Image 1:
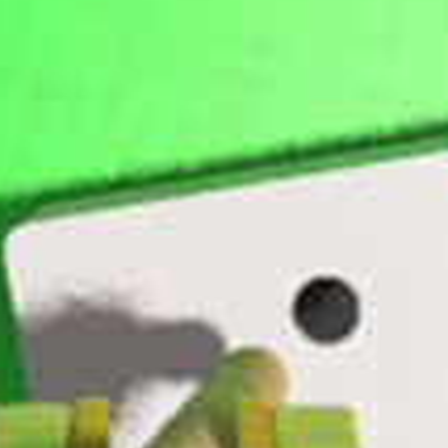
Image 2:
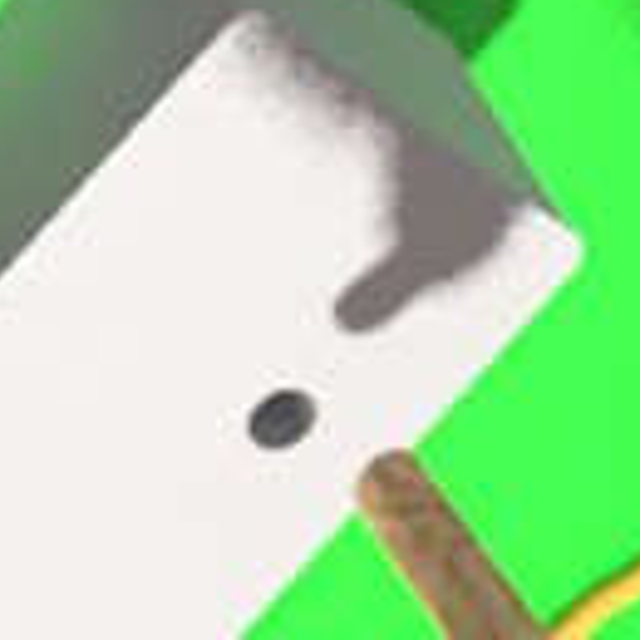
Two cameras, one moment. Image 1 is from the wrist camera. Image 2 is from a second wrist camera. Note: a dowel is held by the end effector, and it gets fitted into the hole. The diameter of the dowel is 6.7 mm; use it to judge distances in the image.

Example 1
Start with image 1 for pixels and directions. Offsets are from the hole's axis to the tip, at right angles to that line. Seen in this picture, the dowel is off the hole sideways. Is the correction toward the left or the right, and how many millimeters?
Toward the right, 8.1 mm

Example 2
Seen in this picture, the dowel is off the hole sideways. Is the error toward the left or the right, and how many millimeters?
Toward the left, 8.1 mm

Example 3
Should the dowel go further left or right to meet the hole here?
right

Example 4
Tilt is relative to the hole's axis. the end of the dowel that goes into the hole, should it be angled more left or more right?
left

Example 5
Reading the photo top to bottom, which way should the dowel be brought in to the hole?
Toward the top

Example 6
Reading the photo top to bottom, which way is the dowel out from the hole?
Toward the bottom

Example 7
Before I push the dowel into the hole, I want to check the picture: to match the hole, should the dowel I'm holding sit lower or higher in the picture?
higher
